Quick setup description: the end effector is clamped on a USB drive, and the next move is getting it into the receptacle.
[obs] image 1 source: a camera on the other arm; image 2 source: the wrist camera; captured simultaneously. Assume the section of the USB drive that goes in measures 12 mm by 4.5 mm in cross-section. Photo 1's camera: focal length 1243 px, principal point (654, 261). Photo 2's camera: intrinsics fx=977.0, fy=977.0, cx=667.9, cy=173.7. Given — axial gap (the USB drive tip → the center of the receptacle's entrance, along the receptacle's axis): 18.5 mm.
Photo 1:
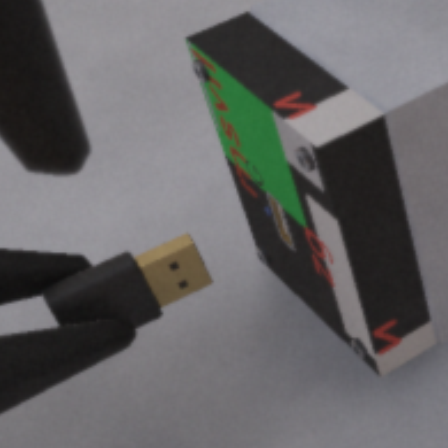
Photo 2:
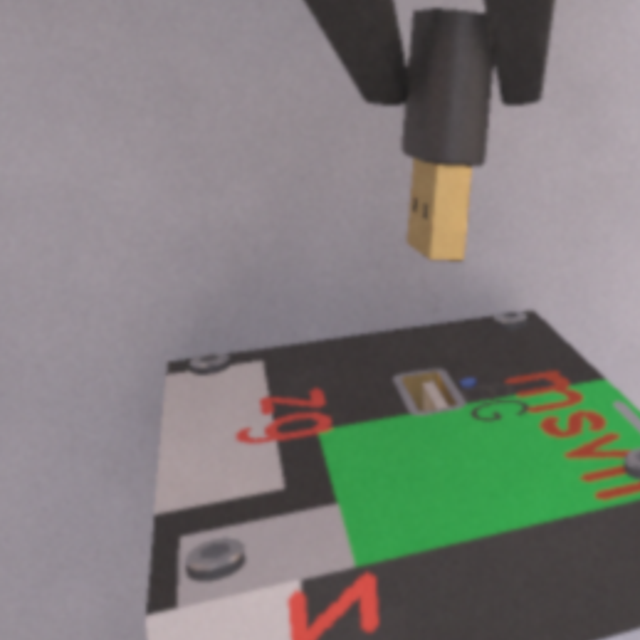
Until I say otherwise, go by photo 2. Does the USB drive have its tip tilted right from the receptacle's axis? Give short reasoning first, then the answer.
Tip at (434, 252)
30 mm back along its center line: (453, 17)
If it were straight, that would be at (423, 15)
The difference has a component of 30.2 px right
At about 8.25 px/mm, that's 30.2 / 8.25 = 3.7 mm
Its tail end leans asin(3.7 / 30) = 7° that way, so its tip points left
Answer: No
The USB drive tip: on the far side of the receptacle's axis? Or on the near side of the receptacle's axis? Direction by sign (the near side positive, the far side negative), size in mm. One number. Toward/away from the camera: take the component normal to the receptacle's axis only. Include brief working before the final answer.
Photo 2: tip at (434, 252), receptacle at (428, 391)
Photo 1: tip at (201, 258), receptacle at (281, 221)
Let g be the gap along the axis, d the offset away from photo 2's camera, and s the offset to the right in photo 2
s ≈ 1.5 mm
In photo 2 it looks 17.3 mm out along the axis: 0.92 g + 0.38 d = 17.3
In photo 1 it looks -1.0 mm across the axis (down is positive): 0.64 d - 0.77 s = -1.0
Solving: g = 18.7 mm, d = 0.2 mm
Answer: -0.2
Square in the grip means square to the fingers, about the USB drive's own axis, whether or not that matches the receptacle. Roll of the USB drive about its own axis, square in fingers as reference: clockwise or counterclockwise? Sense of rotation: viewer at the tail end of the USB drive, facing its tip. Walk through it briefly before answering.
Across its tip, its midline runs from (416, 252) to (451, 252)
Square in the fingers, that would run from (416, 251) to (451, 254)
So it's rolled about 28° counterclockwise
Answer: Counterclockwise
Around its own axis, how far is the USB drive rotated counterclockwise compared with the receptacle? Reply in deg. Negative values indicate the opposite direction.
3
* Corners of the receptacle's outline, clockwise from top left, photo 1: (268, 194), (279, 205), (293, 248), (282, 237)
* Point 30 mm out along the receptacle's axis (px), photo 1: (154, 287)
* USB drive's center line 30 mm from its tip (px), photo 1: (62, 322)
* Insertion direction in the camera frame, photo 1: [0.74, -0.47, 0.48]
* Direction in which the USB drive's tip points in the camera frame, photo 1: [0.82, -0.44, 0.36]
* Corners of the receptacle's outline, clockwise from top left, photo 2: (400, 377), (437, 371), (458, 405), (418, 412)
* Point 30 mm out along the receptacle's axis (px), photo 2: (417, 165)
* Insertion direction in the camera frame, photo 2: [0.00, 0.98, 0.18]
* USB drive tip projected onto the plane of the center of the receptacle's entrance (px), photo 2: (440, 388)
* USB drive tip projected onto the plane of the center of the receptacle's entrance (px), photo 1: (277, 218)
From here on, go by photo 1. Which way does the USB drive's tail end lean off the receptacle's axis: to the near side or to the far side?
Far side
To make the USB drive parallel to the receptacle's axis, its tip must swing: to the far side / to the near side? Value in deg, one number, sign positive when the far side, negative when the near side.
8
